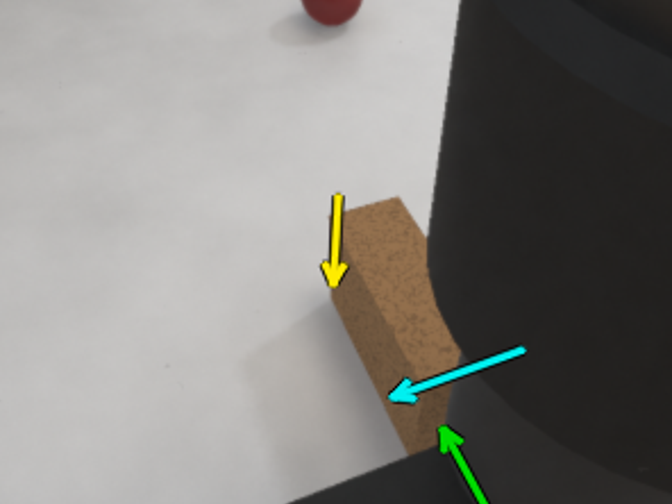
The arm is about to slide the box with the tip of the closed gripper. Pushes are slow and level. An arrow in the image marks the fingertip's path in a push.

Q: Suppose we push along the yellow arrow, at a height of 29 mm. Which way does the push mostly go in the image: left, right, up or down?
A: down

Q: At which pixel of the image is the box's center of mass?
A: [404, 324]

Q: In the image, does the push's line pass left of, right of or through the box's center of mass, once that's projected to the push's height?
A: Left of it

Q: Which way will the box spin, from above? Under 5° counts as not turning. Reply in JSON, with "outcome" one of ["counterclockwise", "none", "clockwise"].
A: {"outcome": "counterclockwise"}
